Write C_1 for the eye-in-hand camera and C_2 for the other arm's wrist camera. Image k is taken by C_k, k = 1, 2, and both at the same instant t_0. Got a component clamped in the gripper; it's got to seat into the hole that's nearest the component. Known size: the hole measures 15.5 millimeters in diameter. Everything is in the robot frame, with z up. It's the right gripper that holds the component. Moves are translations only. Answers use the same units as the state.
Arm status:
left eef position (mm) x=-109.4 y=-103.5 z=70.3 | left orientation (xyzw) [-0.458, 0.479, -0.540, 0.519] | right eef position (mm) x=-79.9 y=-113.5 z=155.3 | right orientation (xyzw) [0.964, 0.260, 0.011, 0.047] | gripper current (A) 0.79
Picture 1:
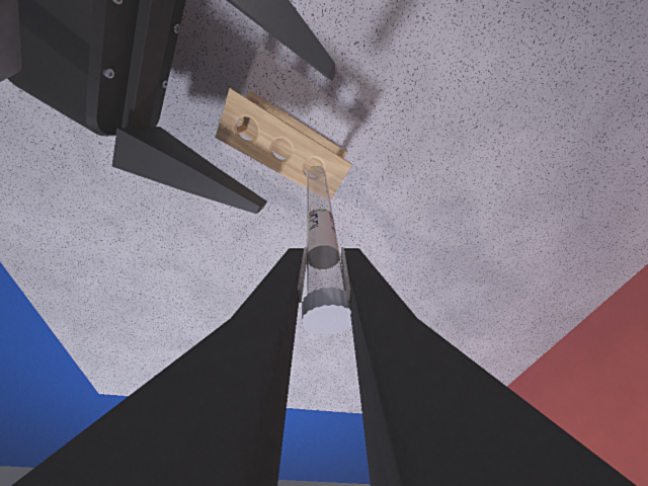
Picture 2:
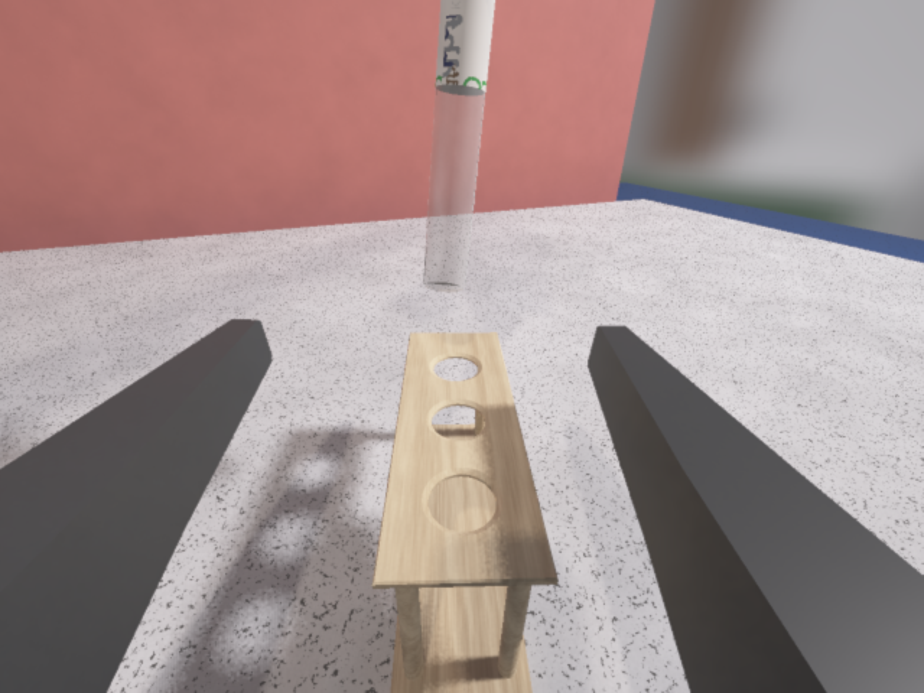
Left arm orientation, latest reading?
[-0.458, 0.479, -0.540, 0.519]

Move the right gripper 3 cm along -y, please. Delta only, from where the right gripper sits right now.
x=0.0 y=-30.0 z=0.0
